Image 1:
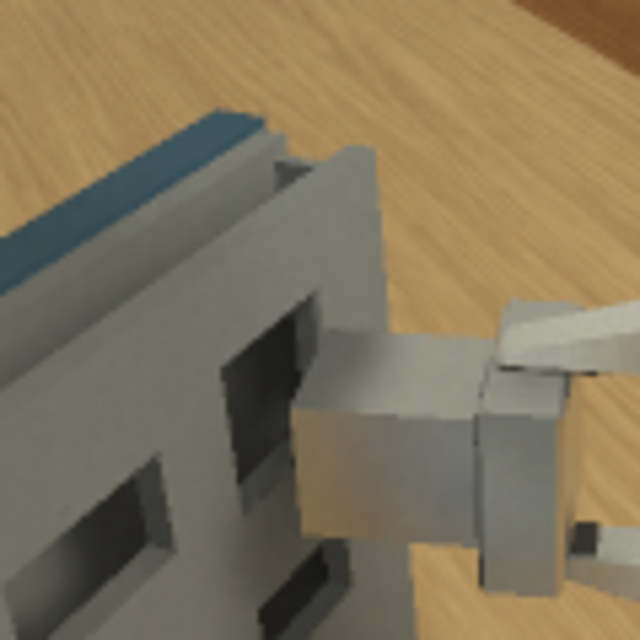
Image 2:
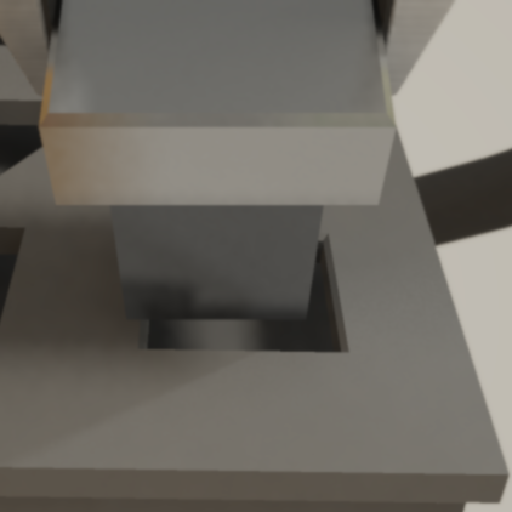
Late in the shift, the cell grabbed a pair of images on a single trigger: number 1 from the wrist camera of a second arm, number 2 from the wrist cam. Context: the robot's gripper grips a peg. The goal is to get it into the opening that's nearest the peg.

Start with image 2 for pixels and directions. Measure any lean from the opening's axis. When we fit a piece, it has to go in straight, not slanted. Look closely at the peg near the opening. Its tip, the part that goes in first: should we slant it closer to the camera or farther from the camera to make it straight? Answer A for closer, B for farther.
A
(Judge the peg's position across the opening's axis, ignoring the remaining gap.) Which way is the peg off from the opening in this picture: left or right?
left
